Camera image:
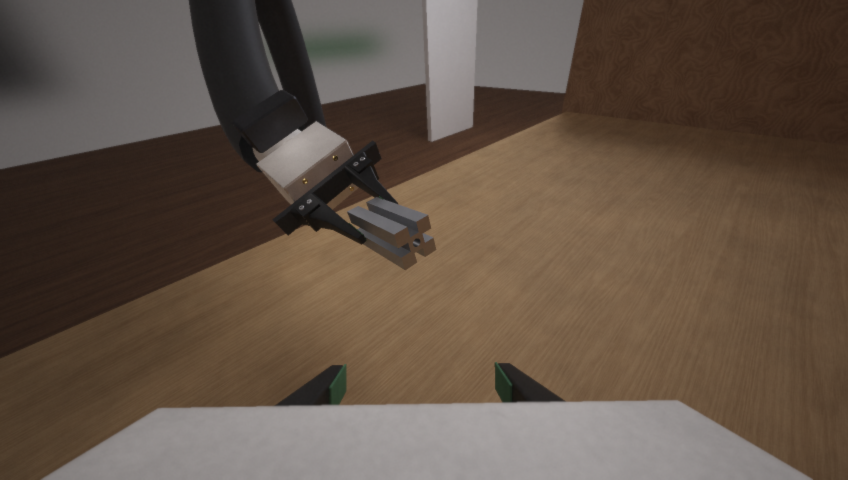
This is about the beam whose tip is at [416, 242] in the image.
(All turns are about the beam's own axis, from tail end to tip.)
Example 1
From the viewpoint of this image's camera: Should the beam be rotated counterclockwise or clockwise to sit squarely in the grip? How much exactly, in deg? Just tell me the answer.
16 degrees counterclockwise
